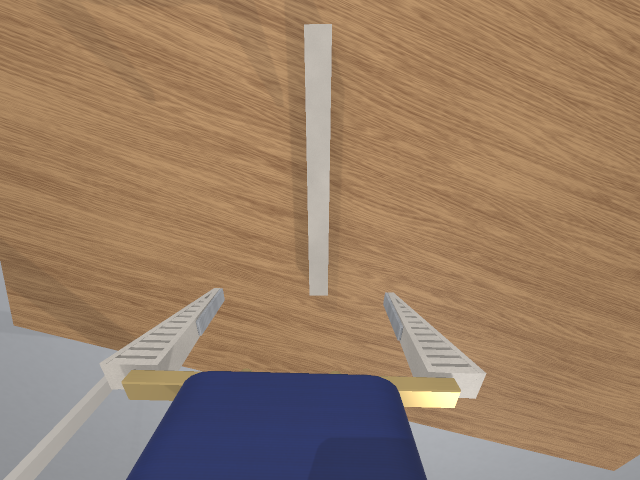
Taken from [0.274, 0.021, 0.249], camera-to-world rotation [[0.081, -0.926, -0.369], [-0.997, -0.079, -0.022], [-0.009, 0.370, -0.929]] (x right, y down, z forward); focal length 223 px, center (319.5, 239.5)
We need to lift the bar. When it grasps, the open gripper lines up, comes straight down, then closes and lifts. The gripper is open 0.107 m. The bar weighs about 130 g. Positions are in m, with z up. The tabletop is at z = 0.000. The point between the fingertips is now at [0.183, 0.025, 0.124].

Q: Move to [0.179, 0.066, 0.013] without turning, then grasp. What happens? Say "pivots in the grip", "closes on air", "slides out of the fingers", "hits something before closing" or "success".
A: hits something before closing

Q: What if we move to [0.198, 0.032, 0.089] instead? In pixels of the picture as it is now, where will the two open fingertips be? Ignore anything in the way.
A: [233, 251] and [368, 254]

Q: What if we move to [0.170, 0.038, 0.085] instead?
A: [229, 278] and [354, 281]

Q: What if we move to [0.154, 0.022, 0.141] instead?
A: [223, 347] and [387, 351]

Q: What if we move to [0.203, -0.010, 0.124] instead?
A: [277, 273] and [444, 277]

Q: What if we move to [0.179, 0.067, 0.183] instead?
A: [72, 376] and [321, 382]

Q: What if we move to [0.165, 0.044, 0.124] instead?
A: [199, 313] and [352, 317]

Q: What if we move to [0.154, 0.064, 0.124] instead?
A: [173, 324] and [323, 328]

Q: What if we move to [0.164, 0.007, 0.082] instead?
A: [266, 284] and [387, 287]
